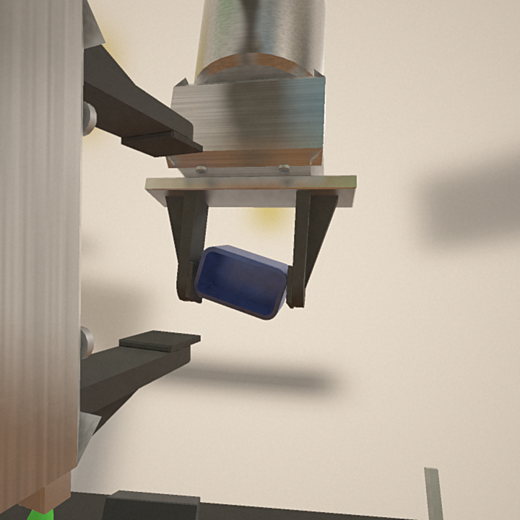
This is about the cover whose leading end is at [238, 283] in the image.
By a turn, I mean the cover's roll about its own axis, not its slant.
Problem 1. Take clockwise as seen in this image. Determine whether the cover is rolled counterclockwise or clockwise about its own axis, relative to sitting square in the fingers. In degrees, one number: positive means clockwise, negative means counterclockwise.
17
